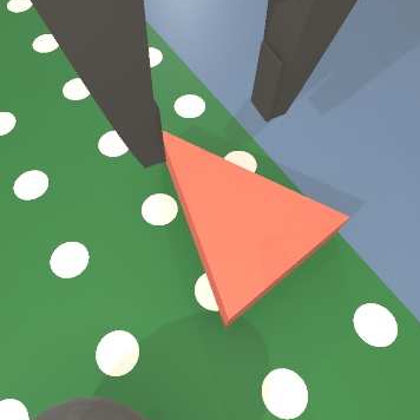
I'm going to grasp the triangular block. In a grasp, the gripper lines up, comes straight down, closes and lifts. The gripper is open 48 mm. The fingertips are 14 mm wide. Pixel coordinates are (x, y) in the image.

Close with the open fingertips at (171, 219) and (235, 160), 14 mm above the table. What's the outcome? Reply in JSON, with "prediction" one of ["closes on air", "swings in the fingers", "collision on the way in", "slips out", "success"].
{"prediction": "success"}
